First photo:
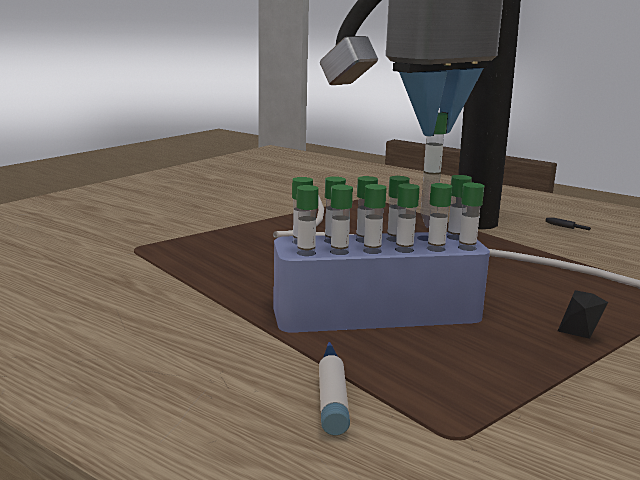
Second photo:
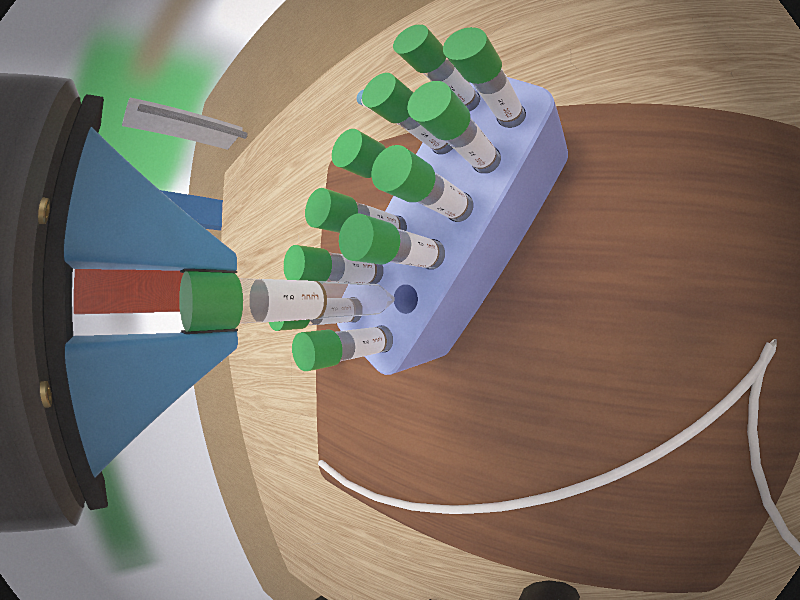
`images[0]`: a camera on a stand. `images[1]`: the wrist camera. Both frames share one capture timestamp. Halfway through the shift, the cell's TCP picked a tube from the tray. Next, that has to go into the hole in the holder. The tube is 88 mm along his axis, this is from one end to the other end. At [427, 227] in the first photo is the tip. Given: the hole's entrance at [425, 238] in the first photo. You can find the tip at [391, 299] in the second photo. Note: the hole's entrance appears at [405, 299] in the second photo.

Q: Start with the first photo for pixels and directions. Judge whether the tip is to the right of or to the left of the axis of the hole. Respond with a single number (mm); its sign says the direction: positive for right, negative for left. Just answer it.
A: 0.7
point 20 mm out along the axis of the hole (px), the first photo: [427, 214]
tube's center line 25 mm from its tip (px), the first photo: [430, 196]
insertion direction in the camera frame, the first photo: [-0.03, 0.95, 0.32]
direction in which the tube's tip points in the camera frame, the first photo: [-0.03, 0.95, 0.32]
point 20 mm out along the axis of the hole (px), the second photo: [378, 299]
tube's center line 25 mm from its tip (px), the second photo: [352, 299]
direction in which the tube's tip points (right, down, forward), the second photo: [0.59, 0.00, 0.81]
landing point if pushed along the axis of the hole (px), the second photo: [403, 299]
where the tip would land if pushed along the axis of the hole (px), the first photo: [426, 238]
